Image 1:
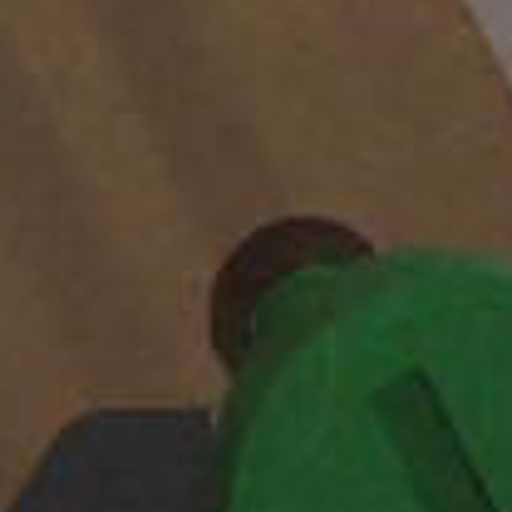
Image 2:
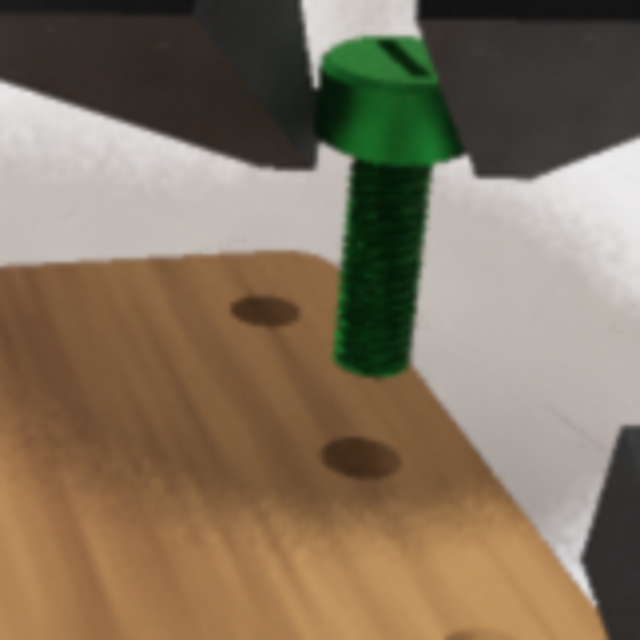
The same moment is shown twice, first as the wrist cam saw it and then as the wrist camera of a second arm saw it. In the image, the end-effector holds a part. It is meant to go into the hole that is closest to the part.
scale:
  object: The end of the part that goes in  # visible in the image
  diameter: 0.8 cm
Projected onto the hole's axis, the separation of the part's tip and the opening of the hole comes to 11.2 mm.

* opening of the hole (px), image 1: (303, 315)
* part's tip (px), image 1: (337, 360)
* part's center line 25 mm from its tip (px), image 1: (435, 486)
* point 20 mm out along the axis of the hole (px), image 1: (367, 396)
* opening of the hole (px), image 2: (360, 458)
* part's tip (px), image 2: (370, 361)
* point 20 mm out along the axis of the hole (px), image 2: (379, 281)
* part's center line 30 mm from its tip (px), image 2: (400, 78)
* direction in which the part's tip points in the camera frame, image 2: [0.00, 0.91, 0.41]
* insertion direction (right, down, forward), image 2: [0.00, 0.91, 0.41]
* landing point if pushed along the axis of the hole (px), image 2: (360, 458)
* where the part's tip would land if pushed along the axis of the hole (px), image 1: (303, 317)
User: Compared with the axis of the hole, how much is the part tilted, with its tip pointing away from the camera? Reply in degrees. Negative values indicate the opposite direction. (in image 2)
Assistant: 0.0
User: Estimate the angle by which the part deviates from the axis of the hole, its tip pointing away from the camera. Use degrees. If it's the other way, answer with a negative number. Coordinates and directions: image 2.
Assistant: 0.0
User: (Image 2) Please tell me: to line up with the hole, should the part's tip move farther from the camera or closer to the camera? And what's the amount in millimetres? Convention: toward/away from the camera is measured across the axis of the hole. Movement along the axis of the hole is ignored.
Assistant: 0 mm
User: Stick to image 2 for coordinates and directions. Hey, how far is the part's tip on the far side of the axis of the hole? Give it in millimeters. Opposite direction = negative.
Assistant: 0
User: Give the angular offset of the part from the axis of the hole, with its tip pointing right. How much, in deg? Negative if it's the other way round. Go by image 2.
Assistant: 0.0
